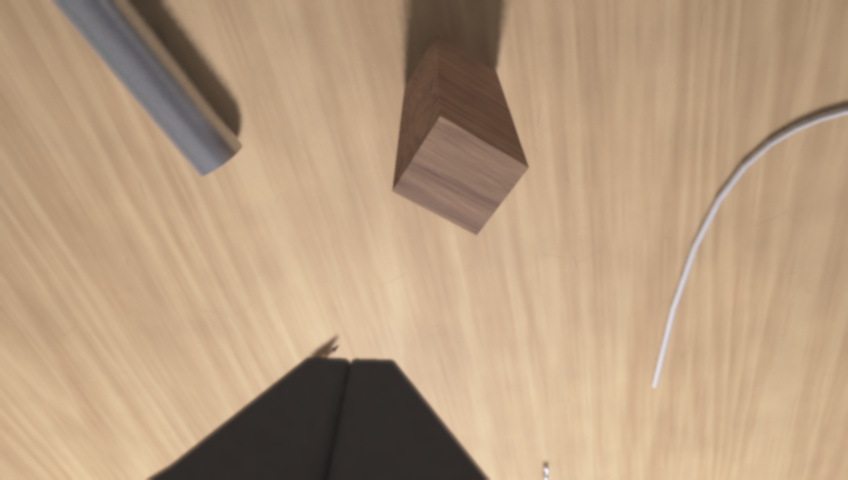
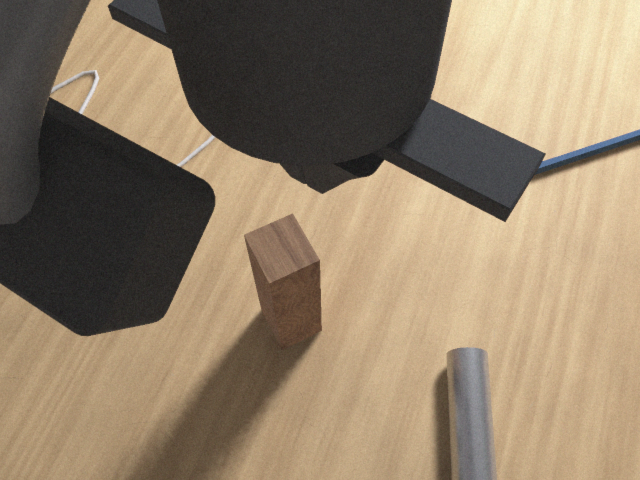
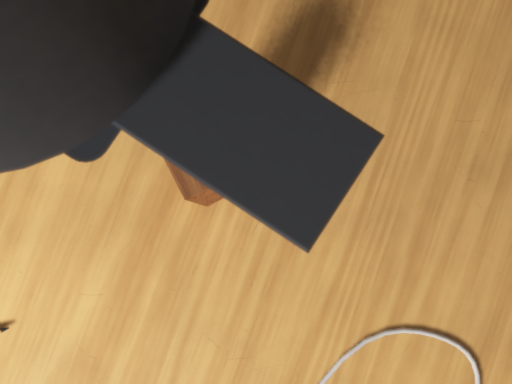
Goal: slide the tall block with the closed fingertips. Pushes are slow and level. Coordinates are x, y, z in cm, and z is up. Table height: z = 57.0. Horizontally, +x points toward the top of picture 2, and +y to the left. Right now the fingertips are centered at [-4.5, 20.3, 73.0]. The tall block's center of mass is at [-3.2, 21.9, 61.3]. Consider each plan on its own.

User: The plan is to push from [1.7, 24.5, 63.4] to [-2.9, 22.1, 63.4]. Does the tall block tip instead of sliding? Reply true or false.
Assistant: true

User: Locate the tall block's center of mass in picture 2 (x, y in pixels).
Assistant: [286, 287]

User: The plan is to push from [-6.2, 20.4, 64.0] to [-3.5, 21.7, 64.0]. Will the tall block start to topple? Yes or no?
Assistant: Yes

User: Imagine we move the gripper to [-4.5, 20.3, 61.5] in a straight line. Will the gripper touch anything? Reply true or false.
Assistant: true

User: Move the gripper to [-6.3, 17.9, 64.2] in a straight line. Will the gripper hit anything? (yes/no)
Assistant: no
